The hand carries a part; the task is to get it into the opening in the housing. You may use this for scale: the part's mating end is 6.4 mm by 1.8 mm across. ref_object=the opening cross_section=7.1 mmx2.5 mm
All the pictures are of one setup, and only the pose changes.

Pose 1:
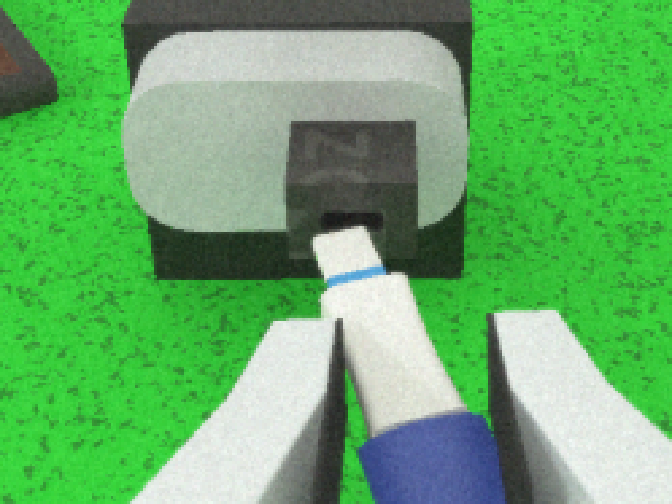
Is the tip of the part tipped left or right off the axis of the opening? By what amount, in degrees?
left, 16.7°

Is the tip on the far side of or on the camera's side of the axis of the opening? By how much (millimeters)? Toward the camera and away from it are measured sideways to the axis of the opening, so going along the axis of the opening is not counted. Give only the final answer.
far side, 0.5 mm
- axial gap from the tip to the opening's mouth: 2.3 mm

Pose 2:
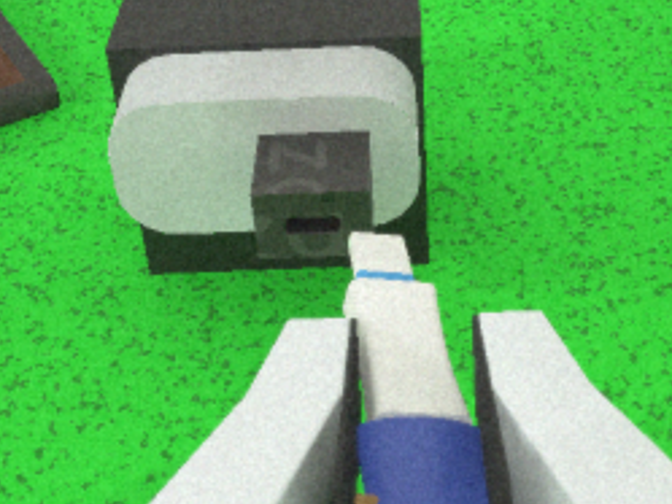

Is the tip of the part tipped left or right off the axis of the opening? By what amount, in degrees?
left, 8.0°

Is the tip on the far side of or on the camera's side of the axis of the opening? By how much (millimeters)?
camera's side, 10.0 mm
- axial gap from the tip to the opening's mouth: 15.1 mm

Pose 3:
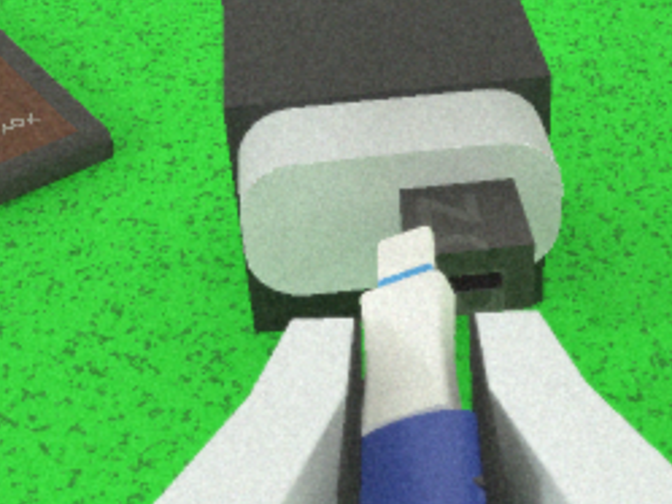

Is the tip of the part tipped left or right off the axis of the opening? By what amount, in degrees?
right, 5.5°

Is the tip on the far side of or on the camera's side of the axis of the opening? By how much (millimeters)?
camera's side, 13.4 mm
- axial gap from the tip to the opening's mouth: 5.0 mm
